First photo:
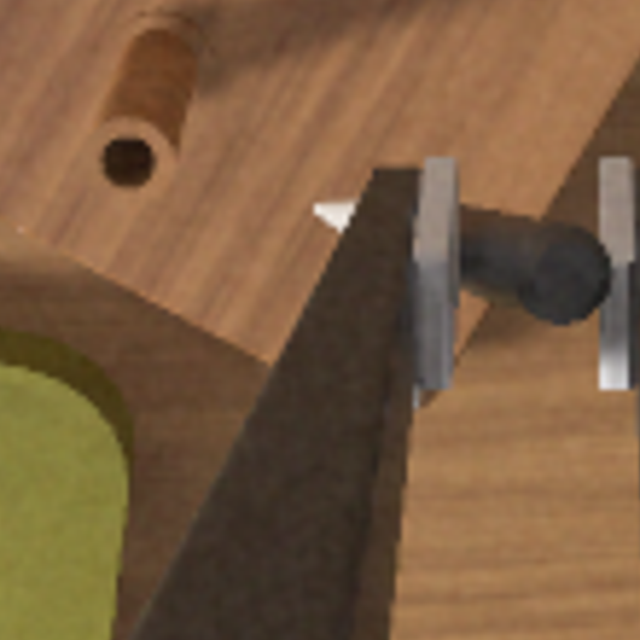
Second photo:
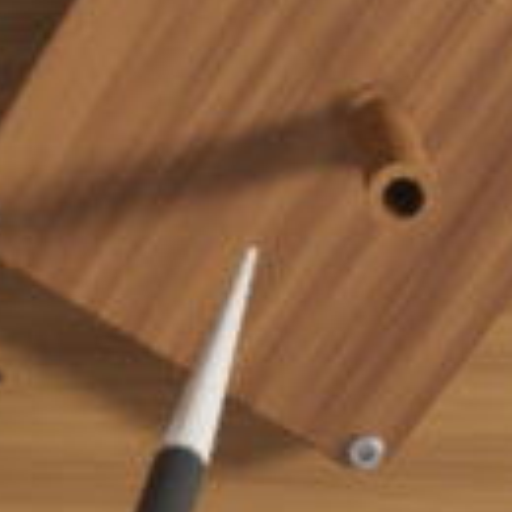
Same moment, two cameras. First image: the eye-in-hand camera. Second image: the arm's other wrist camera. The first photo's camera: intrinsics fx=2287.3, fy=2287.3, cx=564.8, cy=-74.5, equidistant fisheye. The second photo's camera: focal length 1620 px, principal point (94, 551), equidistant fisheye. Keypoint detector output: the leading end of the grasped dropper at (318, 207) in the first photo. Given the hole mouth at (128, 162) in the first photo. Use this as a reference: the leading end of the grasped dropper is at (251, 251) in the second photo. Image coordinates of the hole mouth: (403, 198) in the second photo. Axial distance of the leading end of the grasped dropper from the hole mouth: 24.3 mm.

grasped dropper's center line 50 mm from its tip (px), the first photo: (404, 231)
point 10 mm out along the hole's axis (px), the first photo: (120, 187)
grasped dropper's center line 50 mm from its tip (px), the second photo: (171, 490)
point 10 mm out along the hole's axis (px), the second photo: (408, 217)
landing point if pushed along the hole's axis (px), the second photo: (252, 202)
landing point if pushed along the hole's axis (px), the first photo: (319, 144)

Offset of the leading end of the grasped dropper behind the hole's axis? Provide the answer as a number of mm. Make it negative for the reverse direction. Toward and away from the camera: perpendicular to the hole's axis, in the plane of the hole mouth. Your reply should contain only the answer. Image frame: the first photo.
-6.1

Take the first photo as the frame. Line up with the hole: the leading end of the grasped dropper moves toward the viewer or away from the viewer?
away

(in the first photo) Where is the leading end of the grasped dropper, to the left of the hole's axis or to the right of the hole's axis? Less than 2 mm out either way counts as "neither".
right

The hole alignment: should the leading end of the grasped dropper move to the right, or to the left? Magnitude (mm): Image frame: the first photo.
left, 21.3 mm

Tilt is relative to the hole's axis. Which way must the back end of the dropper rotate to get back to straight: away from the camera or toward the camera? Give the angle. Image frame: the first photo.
Away from the camera, 16°

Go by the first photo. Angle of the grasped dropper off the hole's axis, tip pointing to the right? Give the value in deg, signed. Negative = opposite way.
-6

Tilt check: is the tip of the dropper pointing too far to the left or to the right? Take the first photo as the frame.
left

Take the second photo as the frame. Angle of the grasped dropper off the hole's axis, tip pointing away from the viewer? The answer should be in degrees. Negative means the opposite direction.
-13
